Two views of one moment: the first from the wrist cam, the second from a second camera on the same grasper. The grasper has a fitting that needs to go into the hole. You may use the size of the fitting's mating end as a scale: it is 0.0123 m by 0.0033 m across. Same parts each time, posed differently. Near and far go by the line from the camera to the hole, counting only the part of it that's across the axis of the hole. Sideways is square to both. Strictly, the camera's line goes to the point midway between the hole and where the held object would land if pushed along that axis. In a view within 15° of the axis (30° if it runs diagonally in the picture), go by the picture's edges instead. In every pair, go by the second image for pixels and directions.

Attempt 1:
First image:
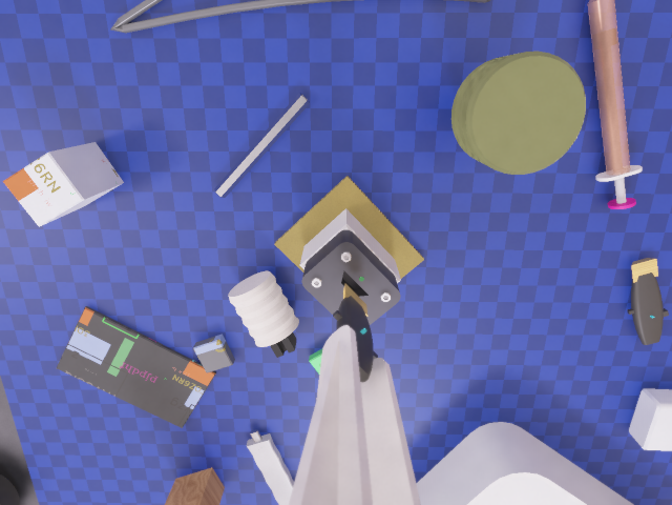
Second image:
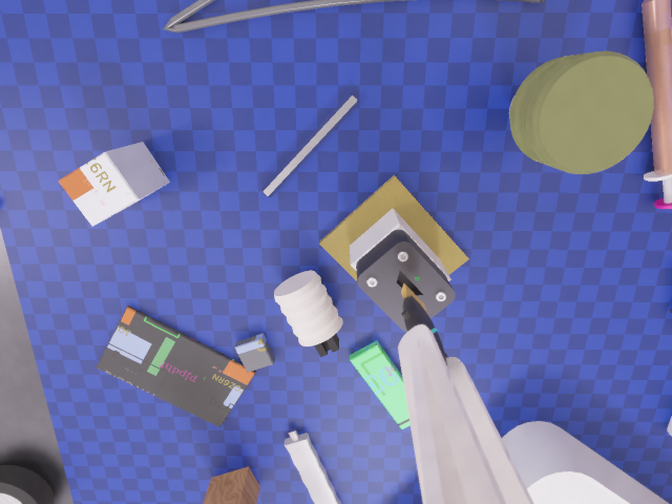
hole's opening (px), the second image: (407, 286)
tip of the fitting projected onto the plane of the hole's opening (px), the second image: (407, 286)

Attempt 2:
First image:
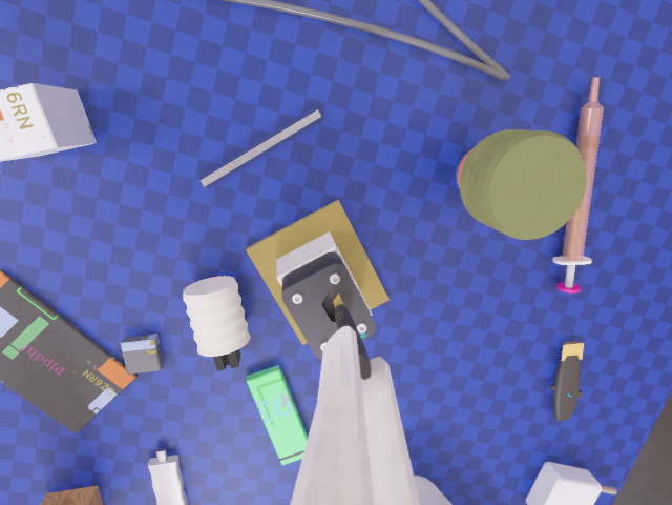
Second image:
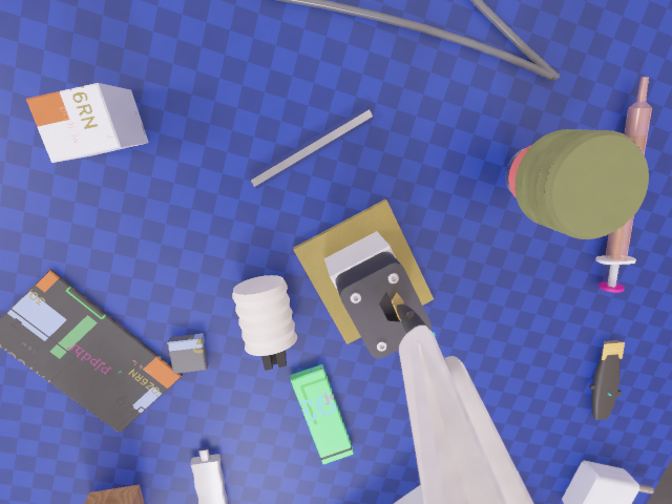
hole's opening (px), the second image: (388, 309)
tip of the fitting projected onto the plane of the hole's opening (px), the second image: (397, 306)
